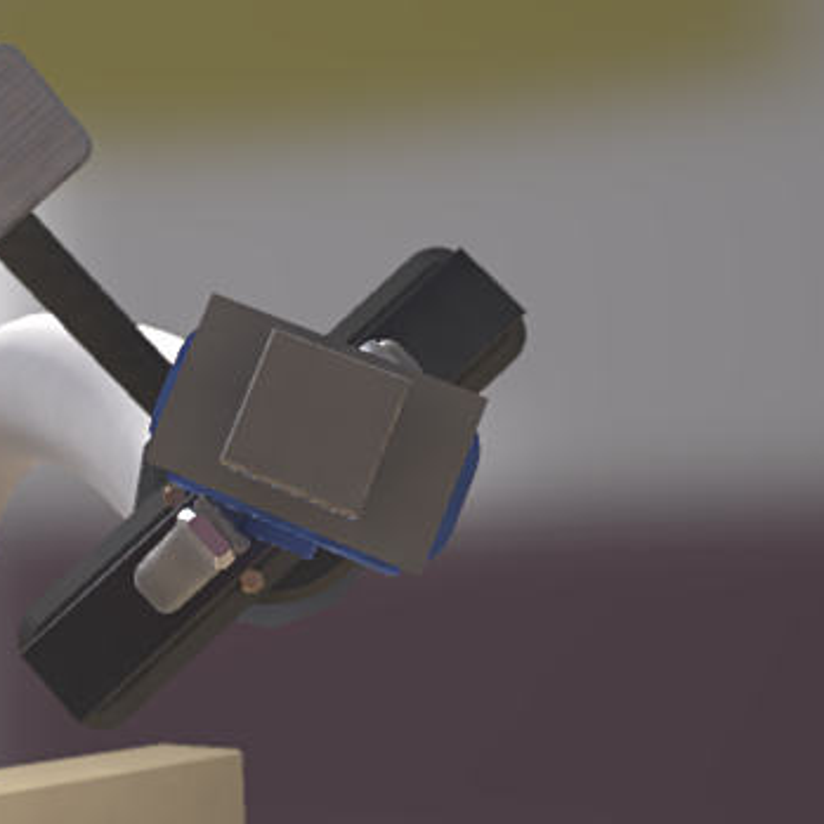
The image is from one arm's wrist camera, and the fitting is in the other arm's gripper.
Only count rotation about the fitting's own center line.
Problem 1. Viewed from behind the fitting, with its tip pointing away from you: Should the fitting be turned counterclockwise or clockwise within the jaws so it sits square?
counterclockwise
